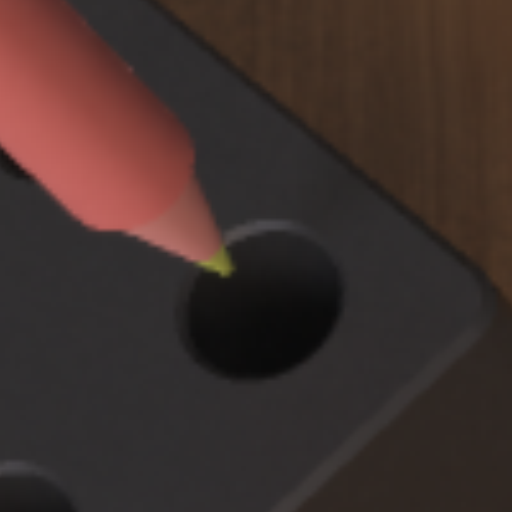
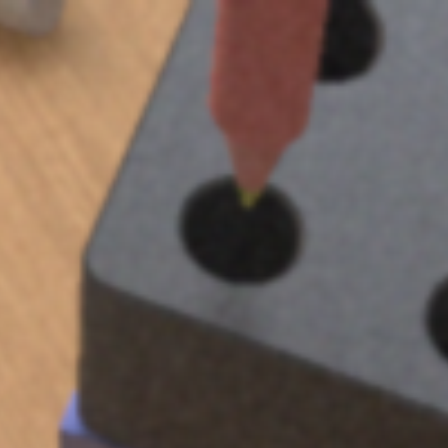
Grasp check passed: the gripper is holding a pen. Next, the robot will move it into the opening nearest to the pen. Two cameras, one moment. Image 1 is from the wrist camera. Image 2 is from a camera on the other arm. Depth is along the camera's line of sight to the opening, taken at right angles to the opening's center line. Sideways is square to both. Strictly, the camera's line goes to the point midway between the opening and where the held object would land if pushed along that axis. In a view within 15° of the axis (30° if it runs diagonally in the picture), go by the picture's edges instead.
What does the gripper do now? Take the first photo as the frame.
It's lined up and straight, so slide it straight in.

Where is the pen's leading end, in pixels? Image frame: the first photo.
[226, 267]

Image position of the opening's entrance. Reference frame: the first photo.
[259, 299]

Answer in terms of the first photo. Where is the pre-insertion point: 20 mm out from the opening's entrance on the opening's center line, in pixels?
[134, 175]

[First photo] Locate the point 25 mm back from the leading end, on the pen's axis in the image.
[62, 103]

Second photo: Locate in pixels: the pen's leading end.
[248, 202]

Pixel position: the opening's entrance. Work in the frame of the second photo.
[242, 230]

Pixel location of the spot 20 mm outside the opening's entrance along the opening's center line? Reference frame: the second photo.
[256, 110]

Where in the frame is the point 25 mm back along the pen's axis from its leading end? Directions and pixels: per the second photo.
[267, 44]

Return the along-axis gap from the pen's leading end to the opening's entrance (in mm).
5.1 mm

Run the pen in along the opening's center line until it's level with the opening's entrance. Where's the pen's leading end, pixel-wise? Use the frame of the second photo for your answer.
[244, 231]

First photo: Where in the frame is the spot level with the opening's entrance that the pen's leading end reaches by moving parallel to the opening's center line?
[256, 297]

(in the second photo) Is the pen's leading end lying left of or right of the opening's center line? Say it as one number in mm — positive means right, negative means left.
0.2
